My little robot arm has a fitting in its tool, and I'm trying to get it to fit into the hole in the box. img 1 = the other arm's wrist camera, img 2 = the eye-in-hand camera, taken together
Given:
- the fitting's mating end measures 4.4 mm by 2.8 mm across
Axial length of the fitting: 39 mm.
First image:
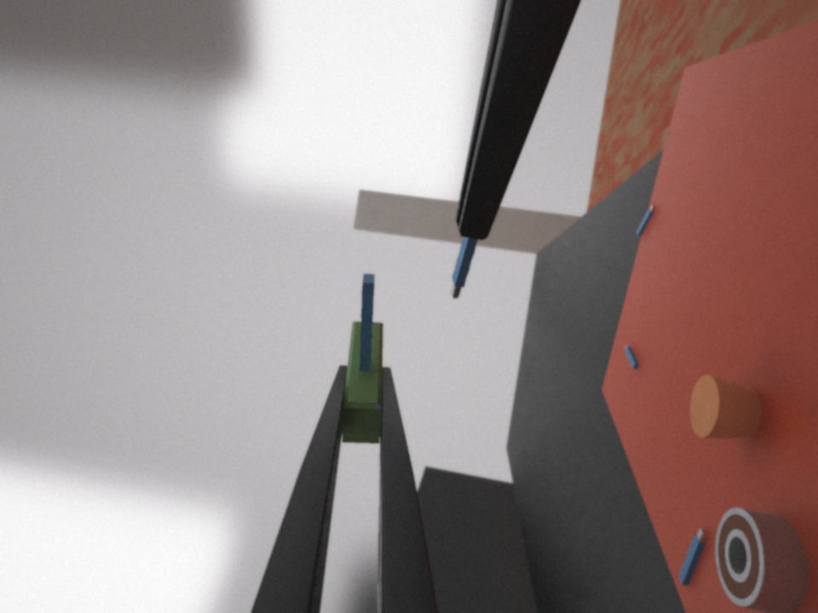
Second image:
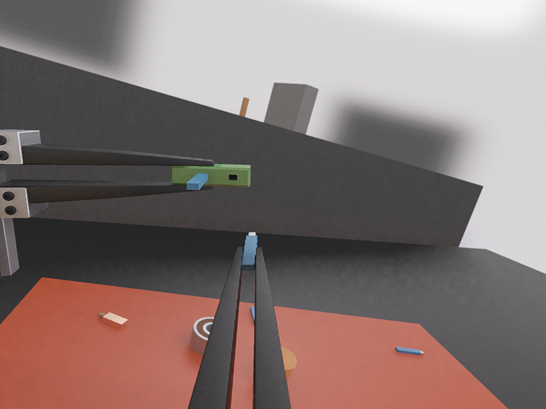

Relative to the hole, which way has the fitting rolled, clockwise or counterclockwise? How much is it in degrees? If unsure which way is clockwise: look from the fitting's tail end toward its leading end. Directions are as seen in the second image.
Can't tell exactly from this view: probably between 23° clockwise and 11° counterclockwise. I'd look again from closer, or from another side.
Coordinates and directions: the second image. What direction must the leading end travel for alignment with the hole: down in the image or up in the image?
up
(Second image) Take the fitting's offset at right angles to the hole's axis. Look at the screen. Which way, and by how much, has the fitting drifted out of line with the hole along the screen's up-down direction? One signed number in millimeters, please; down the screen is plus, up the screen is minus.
+32.9 mm
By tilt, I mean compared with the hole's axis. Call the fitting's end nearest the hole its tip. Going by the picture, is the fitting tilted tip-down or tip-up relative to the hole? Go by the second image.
tip-up
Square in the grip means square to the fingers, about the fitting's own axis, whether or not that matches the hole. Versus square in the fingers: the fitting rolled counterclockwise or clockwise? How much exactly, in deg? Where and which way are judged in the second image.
Can't tell exactly from this view: somewhere between 18° clockwise and 16° counterclockwise. A closer look or another angle would help.
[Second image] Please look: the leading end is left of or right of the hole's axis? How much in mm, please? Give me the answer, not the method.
11.7 mm right
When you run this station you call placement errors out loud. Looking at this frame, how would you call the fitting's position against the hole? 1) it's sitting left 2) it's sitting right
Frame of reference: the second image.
2
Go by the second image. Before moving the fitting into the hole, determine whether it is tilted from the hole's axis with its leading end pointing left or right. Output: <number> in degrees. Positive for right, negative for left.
+2
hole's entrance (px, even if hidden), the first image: (367, 335)
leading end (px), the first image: (453, 296)
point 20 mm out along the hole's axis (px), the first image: (369, 287)
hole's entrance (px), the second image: (232, 177)
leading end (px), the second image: (252, 233)
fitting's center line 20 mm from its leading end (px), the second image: (250, 249)
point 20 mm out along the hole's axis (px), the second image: (230, 183)
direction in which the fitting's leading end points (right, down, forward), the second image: [0.00, -0.35, 0.94]
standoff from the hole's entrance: 10.9 mm
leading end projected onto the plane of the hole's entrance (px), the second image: (252, 228)
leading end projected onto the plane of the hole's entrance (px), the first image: (450, 320)
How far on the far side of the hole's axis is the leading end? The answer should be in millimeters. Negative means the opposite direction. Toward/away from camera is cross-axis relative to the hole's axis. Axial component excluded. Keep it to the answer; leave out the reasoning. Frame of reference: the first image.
+15.8
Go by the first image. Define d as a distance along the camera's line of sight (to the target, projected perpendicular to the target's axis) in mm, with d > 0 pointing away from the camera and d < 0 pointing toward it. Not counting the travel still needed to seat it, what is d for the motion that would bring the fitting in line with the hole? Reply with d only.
-15.8
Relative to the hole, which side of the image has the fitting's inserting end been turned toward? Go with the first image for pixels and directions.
Left
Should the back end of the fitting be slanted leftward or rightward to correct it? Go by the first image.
It should be slanted leftward.
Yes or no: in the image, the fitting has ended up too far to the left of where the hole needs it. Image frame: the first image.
No
